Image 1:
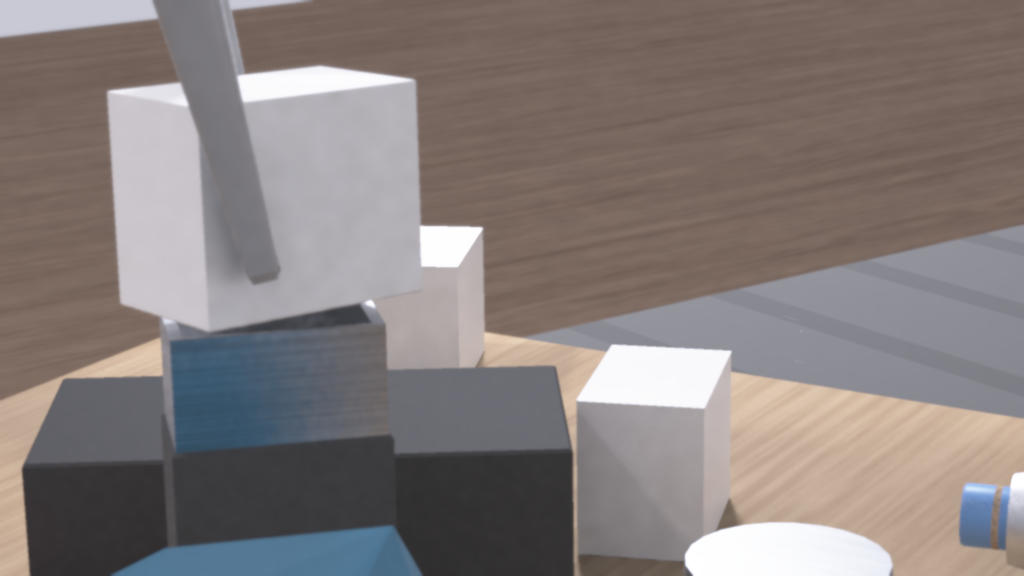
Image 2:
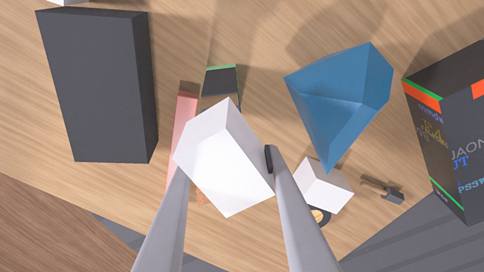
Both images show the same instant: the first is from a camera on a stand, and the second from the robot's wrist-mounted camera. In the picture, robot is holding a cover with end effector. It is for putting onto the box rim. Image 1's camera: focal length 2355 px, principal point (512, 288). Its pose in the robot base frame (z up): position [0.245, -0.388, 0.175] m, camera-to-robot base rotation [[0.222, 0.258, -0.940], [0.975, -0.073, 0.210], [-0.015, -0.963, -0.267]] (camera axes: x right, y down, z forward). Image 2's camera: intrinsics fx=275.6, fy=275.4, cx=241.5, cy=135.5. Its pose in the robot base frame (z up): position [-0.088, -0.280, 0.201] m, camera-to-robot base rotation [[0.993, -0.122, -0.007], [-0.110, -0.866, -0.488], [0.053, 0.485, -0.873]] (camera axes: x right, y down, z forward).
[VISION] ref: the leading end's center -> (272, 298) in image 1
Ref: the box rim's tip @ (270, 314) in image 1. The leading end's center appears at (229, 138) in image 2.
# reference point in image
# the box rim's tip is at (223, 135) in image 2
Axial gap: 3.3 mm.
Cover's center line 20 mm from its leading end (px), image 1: (266, 166)
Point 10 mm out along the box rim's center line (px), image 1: (267, 250)
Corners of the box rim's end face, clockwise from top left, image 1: (158, 305), (364, 290), (385, 324), (169, 340)
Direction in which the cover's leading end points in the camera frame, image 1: [0.03, 0.98, 0.22]
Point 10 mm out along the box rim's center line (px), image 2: (223, 145)
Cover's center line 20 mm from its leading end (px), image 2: (227, 160)
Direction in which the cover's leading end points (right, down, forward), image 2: [0.00, -0.49, 0.87]
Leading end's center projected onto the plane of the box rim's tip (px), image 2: (229, 135)
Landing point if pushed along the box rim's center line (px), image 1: (273, 319)
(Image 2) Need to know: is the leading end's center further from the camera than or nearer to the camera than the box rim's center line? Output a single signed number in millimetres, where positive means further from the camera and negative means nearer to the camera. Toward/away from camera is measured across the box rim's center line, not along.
0
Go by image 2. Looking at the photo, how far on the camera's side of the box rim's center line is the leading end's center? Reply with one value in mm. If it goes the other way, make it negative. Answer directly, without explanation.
0
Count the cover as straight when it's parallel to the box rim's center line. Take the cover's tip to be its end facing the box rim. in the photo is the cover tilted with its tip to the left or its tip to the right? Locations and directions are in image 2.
right
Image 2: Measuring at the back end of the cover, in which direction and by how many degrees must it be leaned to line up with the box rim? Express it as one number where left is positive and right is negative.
-3.0°
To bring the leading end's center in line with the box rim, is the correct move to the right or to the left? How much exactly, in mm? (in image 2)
3 mm left
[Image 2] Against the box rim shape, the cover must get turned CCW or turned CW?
CW
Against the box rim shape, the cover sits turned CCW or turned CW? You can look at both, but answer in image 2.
CCW
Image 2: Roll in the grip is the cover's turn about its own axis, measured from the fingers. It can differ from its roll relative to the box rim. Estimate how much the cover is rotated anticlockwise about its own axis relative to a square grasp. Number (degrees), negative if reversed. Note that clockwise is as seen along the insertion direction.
31.7
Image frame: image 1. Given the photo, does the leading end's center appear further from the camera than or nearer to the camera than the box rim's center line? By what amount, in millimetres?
3 mm nearer
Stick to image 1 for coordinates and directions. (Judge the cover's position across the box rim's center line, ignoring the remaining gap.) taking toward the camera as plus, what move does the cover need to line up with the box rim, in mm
-3 mm
